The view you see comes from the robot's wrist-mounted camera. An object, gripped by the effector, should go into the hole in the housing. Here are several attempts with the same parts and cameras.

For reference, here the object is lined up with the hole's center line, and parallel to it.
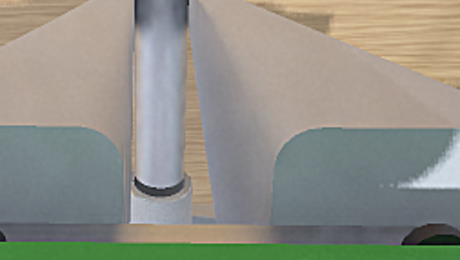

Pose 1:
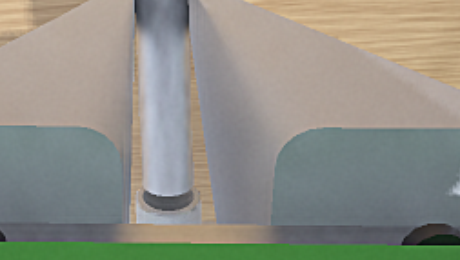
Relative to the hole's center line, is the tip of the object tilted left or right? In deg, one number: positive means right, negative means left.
1
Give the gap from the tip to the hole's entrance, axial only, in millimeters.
6

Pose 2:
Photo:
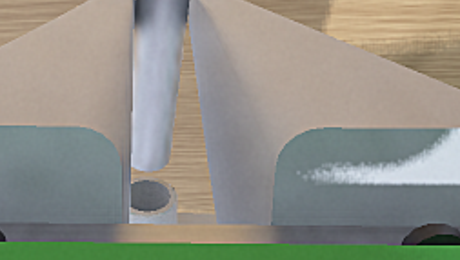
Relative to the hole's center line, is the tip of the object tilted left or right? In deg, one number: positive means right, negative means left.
-4
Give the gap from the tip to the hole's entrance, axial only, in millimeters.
13

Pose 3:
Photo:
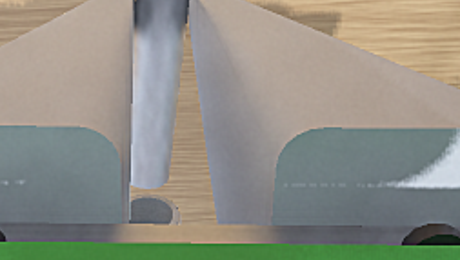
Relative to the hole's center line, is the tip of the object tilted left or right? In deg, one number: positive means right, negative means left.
-5
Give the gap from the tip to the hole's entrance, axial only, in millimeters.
10

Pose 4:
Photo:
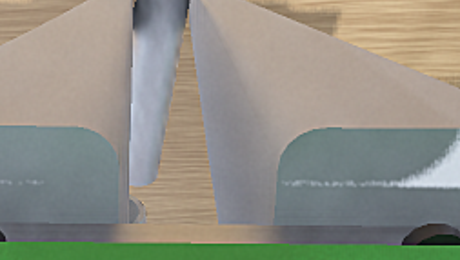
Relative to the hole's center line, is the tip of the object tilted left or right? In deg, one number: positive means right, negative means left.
-9
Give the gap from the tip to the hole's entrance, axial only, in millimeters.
11

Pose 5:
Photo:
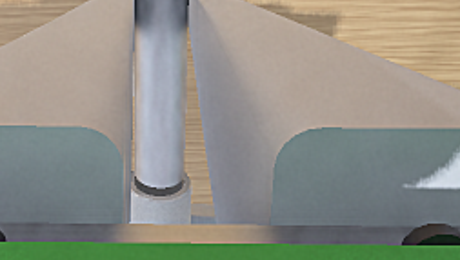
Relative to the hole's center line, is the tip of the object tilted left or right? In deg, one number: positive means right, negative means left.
0
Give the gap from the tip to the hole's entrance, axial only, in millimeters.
3

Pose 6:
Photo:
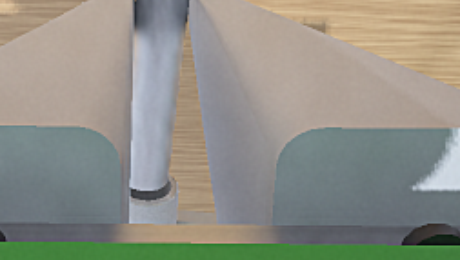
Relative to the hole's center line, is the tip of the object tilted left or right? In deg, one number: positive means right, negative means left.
-3
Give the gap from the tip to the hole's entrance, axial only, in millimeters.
3

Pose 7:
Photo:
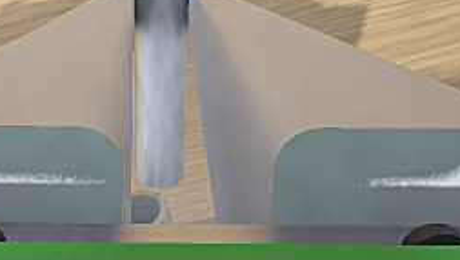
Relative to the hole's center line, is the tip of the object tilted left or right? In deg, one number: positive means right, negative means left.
-15
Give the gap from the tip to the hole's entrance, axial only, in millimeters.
2
